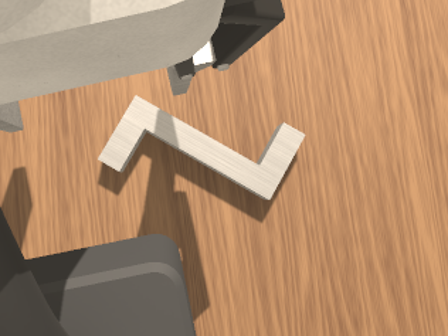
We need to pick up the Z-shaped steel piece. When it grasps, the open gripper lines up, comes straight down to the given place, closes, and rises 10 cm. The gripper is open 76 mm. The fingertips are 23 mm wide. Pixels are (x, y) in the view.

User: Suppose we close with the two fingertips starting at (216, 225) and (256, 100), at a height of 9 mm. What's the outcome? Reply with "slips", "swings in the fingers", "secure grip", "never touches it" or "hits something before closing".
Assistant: secure grip
